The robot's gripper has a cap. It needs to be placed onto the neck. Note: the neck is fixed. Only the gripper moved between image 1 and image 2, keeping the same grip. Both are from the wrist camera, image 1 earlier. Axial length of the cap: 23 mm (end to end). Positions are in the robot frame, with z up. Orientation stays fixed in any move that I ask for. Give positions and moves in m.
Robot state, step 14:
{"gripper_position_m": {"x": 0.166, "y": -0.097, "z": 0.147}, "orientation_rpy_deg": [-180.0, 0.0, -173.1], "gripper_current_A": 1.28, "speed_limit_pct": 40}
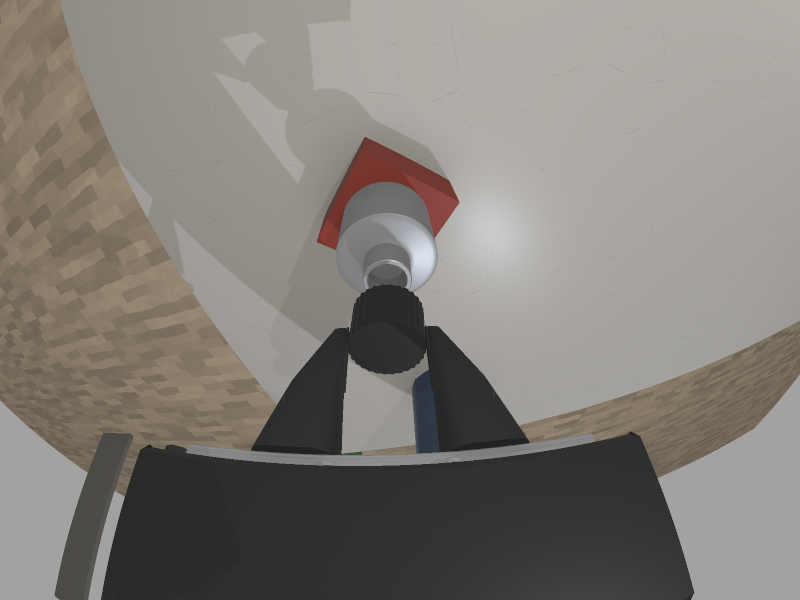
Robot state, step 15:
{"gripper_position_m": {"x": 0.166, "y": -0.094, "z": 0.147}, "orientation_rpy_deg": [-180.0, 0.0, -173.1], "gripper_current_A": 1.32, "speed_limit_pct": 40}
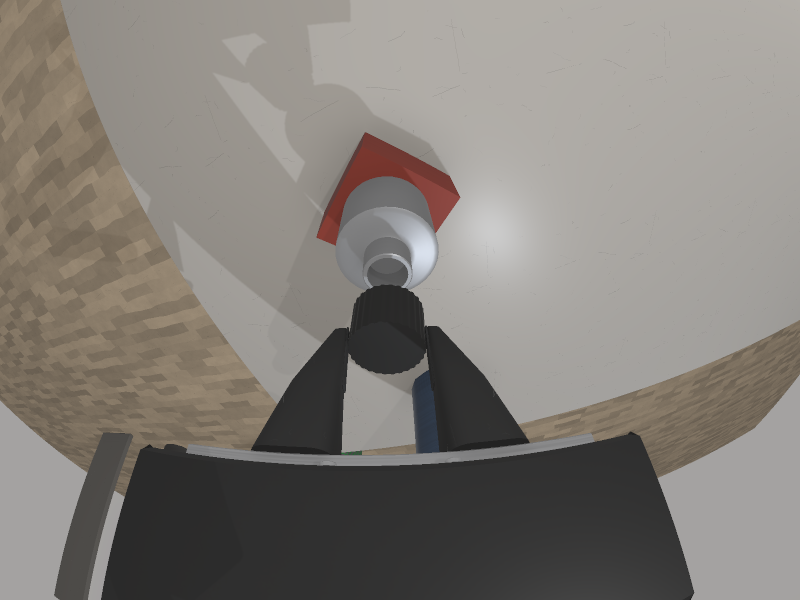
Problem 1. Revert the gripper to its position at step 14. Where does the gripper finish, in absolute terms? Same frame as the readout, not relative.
{"x": 0.166, "y": -0.097, "z": 0.147}
